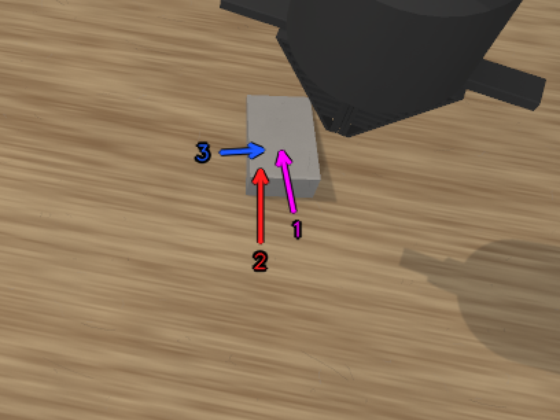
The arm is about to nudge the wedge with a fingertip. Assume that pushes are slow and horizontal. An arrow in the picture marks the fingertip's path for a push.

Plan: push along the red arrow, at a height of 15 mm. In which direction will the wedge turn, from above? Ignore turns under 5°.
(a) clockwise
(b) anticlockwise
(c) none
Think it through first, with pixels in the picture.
The push goes from [260, 241] to [260, 171].
In the picture, it goes mostly up.
The center of mass is at [280, 152].
The push's line passes left of the center of mass.
Pushing up, left of the center of mass, turns it clockwise.
Answer: a
